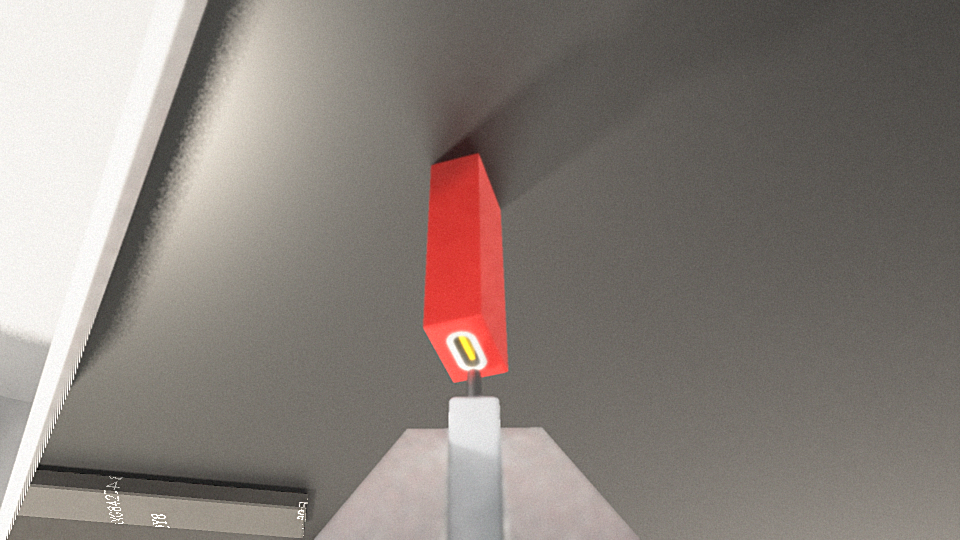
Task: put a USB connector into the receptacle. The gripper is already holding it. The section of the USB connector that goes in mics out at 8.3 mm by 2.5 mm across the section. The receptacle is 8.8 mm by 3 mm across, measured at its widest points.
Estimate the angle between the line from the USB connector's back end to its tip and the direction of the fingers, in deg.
29°
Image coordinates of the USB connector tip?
(474, 382)
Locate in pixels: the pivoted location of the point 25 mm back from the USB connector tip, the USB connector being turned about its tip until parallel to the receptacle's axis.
(475, 520)
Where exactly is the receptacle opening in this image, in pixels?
(467, 351)
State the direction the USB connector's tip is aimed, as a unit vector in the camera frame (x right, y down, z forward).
[-0.01, -0.71, 0.70]
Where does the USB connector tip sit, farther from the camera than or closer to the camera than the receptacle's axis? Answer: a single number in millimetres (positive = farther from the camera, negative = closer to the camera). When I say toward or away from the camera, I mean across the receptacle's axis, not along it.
3.3
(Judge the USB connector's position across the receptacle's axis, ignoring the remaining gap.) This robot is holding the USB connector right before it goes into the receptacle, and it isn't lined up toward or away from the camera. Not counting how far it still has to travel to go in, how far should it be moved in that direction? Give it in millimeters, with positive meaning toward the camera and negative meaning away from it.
+3.3 mm
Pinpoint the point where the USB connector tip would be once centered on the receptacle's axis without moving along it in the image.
(467, 370)
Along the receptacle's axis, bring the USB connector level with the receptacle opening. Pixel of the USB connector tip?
(473, 363)
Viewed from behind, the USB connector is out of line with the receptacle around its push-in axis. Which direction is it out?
Clockwise
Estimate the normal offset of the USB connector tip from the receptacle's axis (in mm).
3.5 mm
